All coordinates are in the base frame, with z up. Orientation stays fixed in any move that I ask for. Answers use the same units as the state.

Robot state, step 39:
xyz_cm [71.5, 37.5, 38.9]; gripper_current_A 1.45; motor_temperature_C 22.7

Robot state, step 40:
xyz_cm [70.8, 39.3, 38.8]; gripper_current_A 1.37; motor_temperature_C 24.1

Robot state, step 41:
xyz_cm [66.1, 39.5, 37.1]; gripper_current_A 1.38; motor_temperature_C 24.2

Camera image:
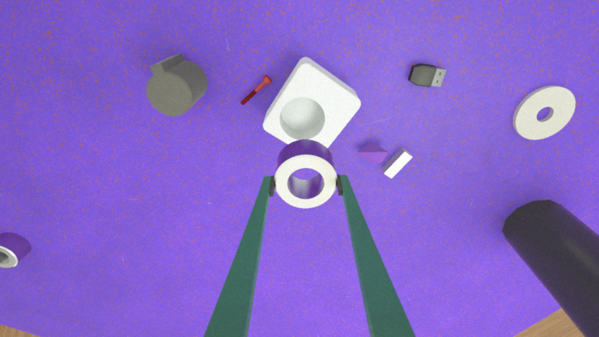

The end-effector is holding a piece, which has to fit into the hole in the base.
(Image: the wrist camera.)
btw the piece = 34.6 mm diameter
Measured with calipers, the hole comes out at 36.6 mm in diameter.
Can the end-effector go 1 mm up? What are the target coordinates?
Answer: [66.1, 39.5, 37.2]
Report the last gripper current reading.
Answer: 1.38 A
